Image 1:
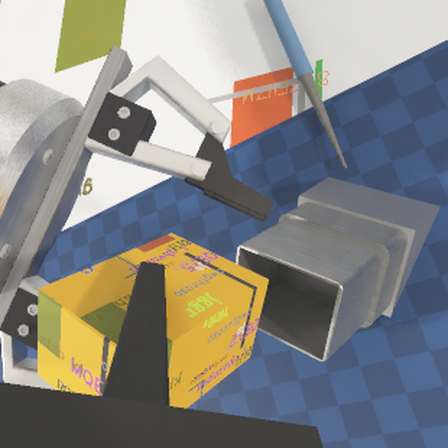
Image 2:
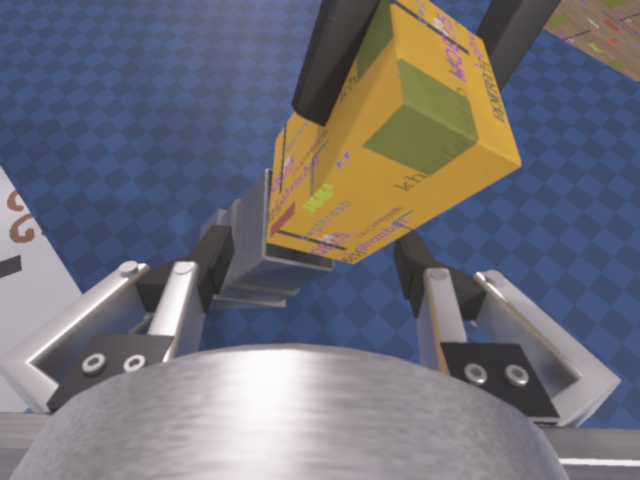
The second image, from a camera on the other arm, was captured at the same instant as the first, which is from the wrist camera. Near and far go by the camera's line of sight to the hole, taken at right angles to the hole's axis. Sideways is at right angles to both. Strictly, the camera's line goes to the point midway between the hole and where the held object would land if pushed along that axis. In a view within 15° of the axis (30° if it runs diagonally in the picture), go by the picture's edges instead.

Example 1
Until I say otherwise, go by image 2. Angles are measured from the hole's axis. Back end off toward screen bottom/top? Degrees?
Toward screen top, 3°
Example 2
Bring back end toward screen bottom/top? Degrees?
Toward screen bottom, 3°
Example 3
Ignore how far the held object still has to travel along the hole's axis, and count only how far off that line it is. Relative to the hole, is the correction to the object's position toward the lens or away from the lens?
Away from the lens
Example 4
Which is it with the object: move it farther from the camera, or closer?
Move it farther from the camera, 15.0 mm.
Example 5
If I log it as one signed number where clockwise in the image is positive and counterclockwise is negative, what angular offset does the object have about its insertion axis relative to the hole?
3°
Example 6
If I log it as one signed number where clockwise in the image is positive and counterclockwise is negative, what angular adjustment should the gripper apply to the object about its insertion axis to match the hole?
-3°
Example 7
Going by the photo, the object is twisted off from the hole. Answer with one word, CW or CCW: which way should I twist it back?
CCW
